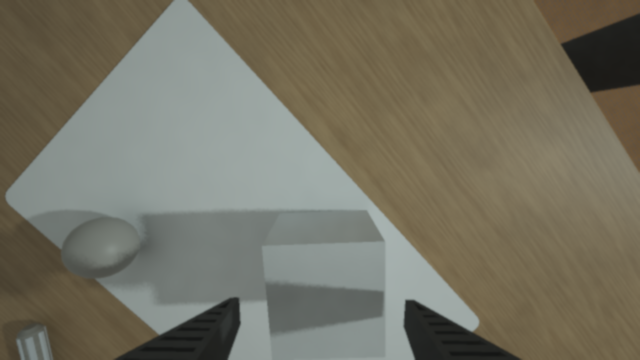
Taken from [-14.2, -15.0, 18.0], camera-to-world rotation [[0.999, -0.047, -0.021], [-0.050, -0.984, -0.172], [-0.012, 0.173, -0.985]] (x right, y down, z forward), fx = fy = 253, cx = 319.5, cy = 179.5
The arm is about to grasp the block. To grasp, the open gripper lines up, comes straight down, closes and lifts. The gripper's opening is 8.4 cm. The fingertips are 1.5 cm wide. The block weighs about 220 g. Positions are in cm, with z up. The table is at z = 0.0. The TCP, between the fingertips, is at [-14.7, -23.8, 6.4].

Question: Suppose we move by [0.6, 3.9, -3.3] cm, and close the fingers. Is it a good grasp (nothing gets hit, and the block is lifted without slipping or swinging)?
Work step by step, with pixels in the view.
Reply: Open fingertips: [260, 216] and [397, 217]
Their height above the table: 3.0 cm
Way in: clear.
The fingers overlap it by 2.6 cm from their tips.
Width at the pads: 6.3 cm
Once gripped, the pads press on it head-on.
Weight: about 220 g
Center of mass: [325, 275], 3.4 cm horizontally from the middle of where it's gripped
The pads can hold that.
Answer: Yes

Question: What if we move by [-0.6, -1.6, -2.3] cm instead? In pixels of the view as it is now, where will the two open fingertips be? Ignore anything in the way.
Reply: [244, 308] and [381, 310]

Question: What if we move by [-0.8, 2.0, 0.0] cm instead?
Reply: [219, 276] and [387, 278]
